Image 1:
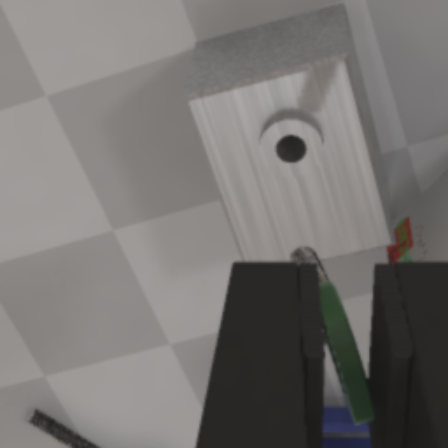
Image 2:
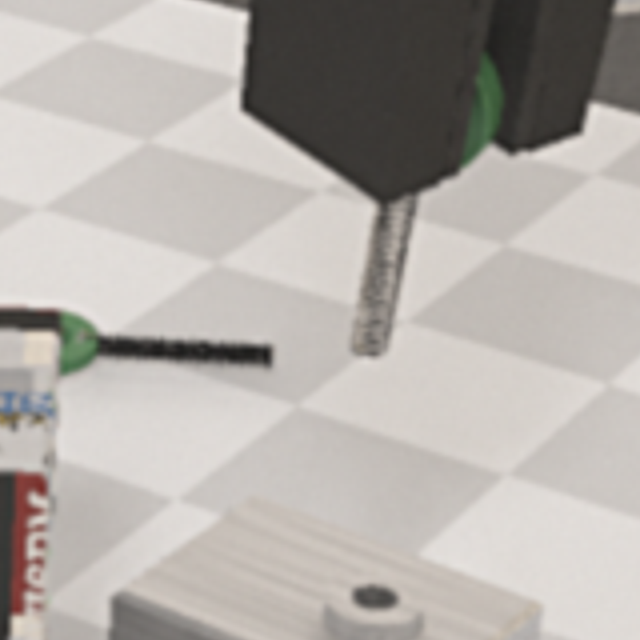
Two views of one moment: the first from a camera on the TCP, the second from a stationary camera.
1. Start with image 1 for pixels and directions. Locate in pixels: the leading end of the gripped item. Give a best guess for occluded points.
[302, 258]

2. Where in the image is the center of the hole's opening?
[291, 149]

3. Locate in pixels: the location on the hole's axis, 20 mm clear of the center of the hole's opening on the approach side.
[289, 212]

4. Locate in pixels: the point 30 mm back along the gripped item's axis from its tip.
[341, 346]

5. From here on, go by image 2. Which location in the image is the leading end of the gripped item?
[369, 346]

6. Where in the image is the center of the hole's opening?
[374, 597]

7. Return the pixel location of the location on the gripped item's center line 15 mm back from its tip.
[391, 230]

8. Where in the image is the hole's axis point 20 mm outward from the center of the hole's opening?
[393, 426]

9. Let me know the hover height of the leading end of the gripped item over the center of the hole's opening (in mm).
28.4 mm

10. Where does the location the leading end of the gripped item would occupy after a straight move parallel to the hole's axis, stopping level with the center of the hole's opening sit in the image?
[343, 593]

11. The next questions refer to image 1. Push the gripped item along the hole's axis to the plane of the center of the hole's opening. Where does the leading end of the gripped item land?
[303, 162]

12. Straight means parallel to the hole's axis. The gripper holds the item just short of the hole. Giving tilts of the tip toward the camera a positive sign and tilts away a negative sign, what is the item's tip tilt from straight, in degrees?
-13°

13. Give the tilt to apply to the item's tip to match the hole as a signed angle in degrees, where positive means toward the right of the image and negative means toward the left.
+8°

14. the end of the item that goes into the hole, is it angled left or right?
left

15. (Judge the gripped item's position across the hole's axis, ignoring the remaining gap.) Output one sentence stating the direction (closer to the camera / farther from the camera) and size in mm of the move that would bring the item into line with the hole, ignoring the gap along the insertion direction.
Move it 2.4 mm closer to the camera.

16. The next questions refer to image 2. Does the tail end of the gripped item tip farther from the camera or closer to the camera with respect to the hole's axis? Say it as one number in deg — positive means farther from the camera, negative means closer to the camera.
-15
